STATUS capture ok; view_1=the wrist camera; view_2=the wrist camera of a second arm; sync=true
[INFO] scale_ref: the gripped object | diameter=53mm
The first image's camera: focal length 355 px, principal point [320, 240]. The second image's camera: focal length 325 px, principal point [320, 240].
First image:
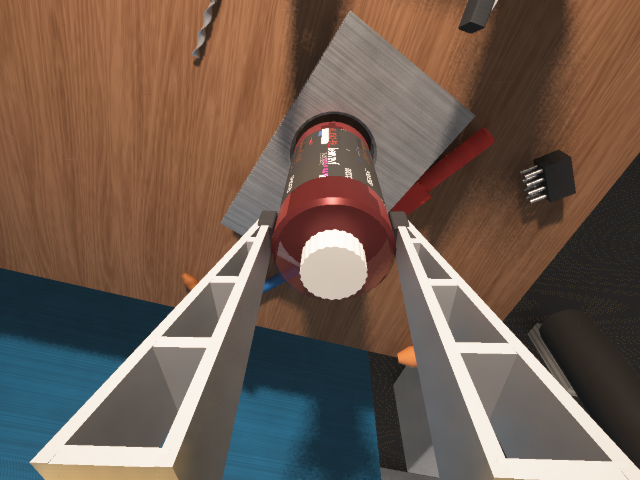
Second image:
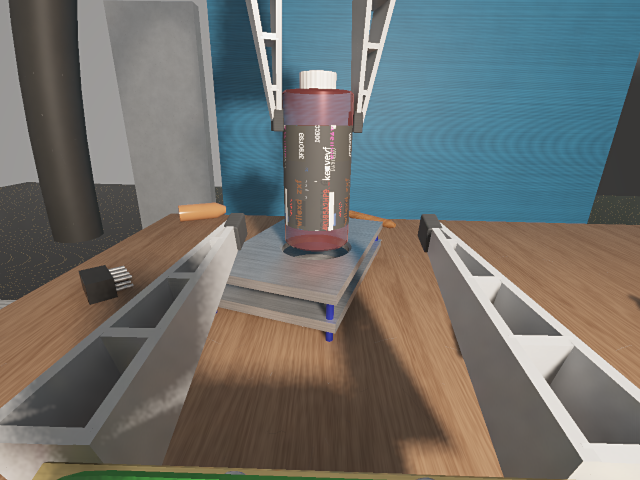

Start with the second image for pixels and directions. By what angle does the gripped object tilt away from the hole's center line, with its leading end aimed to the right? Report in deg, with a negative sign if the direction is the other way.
0
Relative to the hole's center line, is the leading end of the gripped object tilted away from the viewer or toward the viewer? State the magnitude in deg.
0°
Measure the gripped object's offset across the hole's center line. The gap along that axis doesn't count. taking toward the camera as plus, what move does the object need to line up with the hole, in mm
+1.3 mm
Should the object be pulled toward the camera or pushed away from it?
pulled
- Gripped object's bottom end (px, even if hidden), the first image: [331, 159]
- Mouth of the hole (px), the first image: [333, 156]
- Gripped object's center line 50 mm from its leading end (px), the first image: [332, 190]
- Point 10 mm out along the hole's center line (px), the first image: [333, 161]
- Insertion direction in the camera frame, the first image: [0.03, -0.54, 0.84]
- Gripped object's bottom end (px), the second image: [316, 240]
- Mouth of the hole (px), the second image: [315, 245]
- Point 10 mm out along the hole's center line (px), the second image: [315, 234]
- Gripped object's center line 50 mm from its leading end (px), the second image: [317, 181]
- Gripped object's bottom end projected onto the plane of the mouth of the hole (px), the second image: [316, 245]
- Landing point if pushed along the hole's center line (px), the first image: [331, 157]
